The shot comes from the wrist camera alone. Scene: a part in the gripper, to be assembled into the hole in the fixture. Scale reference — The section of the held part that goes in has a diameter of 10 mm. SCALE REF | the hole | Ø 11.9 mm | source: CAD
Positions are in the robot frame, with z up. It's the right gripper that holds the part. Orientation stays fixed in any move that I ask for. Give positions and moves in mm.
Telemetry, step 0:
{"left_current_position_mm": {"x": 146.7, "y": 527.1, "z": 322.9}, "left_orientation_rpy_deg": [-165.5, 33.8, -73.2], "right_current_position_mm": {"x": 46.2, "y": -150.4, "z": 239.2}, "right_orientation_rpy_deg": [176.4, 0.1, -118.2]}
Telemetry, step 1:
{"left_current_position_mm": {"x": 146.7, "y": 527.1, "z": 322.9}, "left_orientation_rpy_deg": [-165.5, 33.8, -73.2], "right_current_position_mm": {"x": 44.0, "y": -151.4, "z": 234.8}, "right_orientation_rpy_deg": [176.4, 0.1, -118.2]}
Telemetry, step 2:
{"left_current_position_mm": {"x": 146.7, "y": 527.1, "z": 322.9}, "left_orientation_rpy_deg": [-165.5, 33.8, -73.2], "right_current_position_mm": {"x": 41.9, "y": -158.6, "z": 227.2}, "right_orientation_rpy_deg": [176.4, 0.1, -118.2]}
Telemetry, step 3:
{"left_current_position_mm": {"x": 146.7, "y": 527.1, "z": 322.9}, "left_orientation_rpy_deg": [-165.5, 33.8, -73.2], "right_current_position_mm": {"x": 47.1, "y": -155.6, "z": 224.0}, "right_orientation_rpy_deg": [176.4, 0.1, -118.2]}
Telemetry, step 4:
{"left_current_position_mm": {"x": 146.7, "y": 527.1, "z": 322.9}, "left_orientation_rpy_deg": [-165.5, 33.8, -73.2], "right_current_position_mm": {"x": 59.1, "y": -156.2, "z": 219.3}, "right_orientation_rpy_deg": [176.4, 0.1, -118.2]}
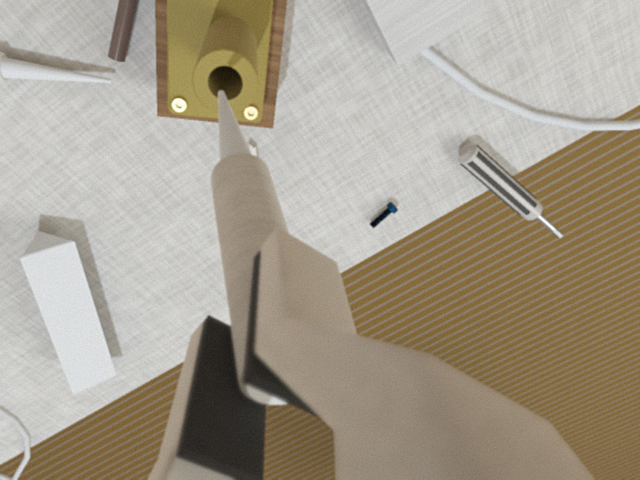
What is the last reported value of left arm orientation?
[-165.5, 33.8, -73.2]
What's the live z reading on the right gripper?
219.3 mm
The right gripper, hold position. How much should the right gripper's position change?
{"x": 0.0, "y": 0.0, "z": 0.0}
